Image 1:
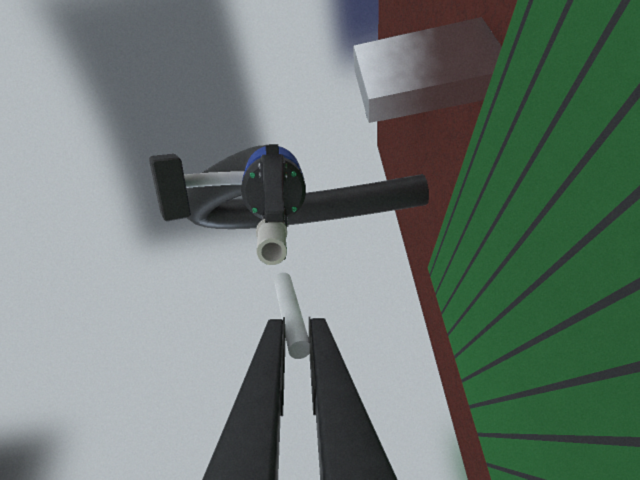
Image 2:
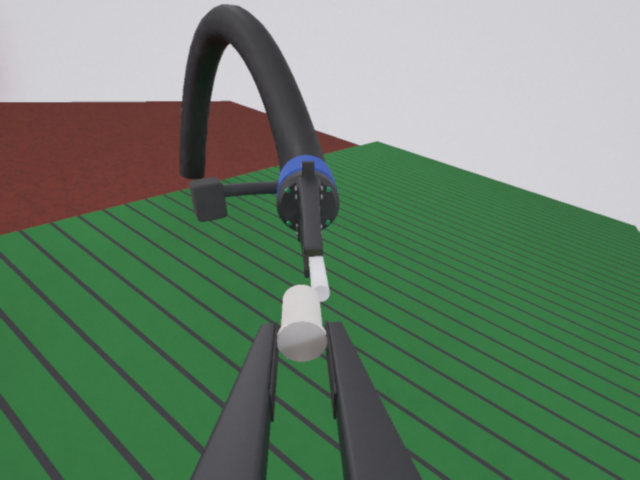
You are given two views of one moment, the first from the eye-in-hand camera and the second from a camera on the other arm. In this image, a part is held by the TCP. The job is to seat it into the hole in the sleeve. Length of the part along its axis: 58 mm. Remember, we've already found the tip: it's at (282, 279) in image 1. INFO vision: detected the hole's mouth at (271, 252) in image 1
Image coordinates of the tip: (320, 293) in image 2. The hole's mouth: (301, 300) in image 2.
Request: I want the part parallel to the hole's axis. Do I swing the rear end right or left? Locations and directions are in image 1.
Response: left

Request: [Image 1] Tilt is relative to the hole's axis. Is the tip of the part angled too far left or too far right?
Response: Too far left

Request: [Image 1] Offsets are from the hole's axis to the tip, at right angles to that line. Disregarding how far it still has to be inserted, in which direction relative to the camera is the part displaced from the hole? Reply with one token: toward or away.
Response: away

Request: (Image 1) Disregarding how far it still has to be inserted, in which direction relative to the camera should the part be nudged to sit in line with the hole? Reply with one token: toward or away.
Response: toward
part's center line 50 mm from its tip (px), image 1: (296, 337)
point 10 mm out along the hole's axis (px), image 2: (300, 289)
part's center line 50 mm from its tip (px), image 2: (316, 260)
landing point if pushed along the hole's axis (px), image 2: (322, 308)
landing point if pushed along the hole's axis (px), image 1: (281, 267)

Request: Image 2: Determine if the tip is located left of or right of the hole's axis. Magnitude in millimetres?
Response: right, 11 mm

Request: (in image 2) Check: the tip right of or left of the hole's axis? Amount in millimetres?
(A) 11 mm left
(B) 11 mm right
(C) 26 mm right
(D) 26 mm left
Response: B
